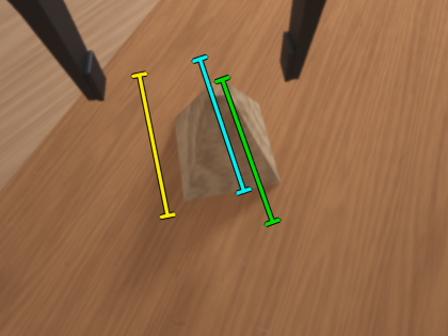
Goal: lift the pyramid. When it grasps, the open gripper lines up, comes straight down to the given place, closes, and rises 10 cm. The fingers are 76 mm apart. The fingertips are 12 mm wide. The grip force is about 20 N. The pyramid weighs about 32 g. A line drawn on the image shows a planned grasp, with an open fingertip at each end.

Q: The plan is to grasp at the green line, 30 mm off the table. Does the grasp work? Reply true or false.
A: true
